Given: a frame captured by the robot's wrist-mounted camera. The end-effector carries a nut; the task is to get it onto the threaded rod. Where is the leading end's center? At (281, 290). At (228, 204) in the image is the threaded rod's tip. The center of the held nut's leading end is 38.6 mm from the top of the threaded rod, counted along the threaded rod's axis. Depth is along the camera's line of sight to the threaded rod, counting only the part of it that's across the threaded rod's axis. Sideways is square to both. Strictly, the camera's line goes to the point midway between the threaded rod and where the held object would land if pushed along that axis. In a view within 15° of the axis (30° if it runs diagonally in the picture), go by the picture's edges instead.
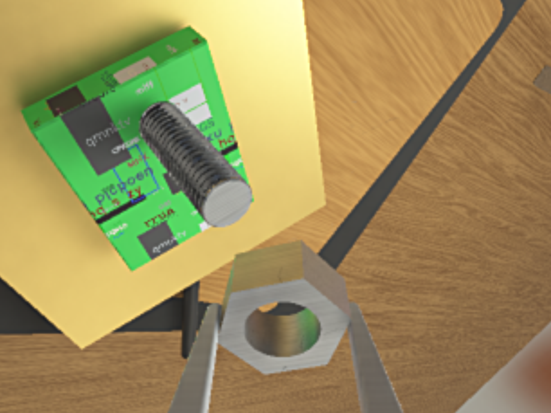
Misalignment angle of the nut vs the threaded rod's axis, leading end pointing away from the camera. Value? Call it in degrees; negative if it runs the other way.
24.0

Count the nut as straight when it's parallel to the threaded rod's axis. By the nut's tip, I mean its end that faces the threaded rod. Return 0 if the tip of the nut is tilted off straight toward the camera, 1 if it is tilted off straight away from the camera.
1

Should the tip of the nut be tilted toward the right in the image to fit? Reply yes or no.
no

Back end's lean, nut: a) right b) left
b

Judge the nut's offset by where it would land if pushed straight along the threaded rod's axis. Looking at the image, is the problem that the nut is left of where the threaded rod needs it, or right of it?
It's left of it.

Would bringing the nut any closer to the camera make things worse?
No

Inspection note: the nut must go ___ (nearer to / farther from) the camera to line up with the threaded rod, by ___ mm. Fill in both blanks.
Nearer to, 2.5 mm

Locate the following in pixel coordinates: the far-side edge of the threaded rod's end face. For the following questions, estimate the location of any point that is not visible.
(239, 219)

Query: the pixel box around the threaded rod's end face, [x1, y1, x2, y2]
[203, 181, 251, 227]

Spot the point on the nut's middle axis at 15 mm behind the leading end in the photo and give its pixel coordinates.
(282, 325)

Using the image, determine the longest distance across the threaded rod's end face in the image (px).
54 px

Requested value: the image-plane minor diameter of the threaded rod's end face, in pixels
39 px

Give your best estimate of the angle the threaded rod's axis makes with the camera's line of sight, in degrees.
44.6°

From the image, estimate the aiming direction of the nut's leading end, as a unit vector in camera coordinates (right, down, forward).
[0.03, -0.65, 0.76]

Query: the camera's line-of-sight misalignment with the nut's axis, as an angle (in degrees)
39.7°

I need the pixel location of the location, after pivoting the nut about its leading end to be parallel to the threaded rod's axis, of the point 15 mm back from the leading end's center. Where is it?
(310, 325)

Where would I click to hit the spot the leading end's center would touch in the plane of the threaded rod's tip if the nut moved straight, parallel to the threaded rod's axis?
(222, 216)

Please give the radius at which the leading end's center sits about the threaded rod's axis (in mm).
4.6 mm
